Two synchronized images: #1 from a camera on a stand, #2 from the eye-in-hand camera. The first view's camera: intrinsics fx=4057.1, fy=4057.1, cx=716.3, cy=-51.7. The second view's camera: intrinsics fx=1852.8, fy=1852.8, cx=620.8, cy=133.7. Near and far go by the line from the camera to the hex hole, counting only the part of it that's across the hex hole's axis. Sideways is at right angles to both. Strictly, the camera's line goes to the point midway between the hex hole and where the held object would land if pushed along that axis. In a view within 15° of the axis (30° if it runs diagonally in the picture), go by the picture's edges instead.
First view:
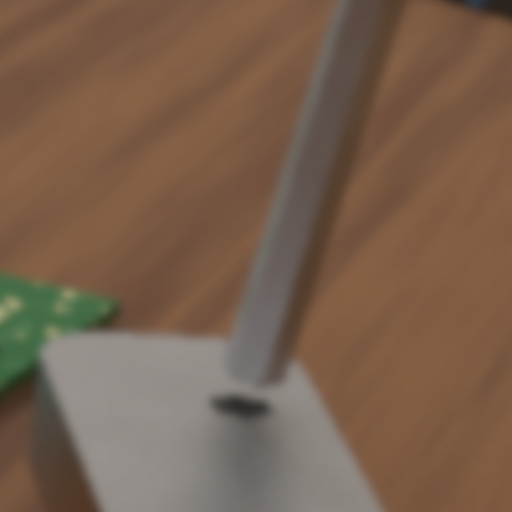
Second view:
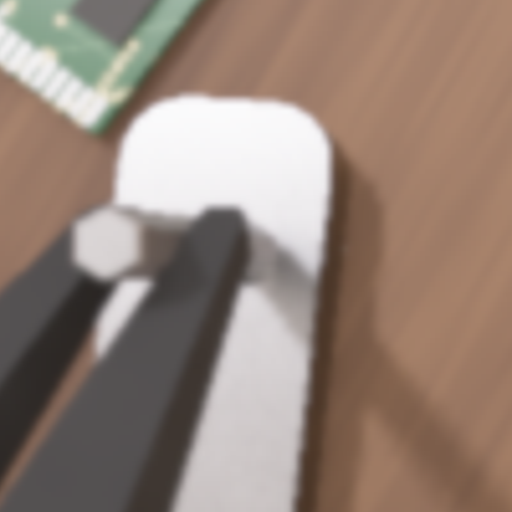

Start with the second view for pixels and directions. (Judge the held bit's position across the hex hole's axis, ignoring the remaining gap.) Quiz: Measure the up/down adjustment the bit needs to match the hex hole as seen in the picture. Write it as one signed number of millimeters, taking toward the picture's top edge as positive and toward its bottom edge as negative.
-1.3 mm
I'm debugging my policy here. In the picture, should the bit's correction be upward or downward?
Downward
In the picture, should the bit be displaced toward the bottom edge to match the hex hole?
Yes
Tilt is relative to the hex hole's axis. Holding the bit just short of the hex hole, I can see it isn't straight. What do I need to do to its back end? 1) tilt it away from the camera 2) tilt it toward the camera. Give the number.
1
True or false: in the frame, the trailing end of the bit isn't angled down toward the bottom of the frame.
False
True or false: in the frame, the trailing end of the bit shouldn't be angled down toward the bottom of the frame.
True
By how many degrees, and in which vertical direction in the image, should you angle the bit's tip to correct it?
4° down
